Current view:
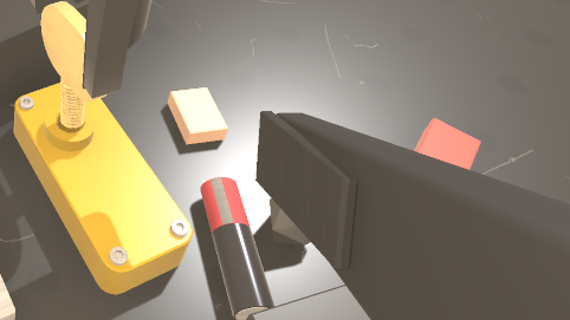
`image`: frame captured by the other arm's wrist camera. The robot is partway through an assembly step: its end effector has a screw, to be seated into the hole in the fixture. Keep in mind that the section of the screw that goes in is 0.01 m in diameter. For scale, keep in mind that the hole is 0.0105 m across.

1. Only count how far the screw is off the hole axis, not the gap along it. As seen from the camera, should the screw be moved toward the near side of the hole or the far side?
far
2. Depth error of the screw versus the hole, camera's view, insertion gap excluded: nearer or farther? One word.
nearer
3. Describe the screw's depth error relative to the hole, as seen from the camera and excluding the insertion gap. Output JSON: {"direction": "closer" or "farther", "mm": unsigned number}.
{"direction": "closer", "mm": 1.4}
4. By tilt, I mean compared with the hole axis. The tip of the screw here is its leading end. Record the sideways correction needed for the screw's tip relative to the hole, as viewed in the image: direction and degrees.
Left, 5°
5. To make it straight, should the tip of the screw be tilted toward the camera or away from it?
The tip should be tilted 8° away from the camera.
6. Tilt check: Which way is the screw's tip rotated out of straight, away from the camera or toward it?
The tip is rotated 8° toward the camera.
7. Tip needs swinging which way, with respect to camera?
Away from the camera.
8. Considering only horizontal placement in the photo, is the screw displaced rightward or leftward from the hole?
It's displaced rightward.
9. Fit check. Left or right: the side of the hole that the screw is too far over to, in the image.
Right
